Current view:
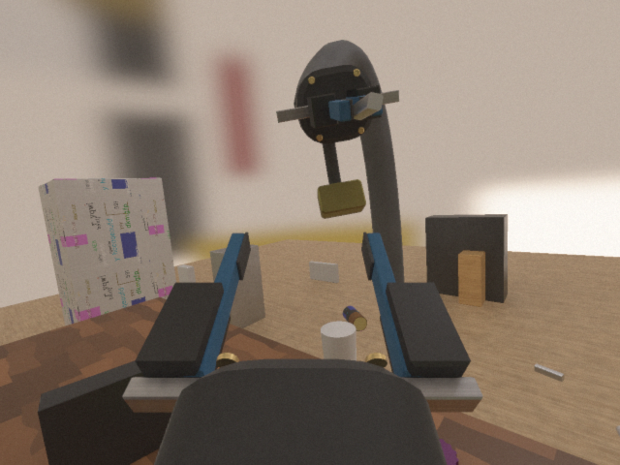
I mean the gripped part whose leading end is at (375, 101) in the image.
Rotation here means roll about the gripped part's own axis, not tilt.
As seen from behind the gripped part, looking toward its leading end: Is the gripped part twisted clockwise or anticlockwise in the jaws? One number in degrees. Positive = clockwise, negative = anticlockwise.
-18
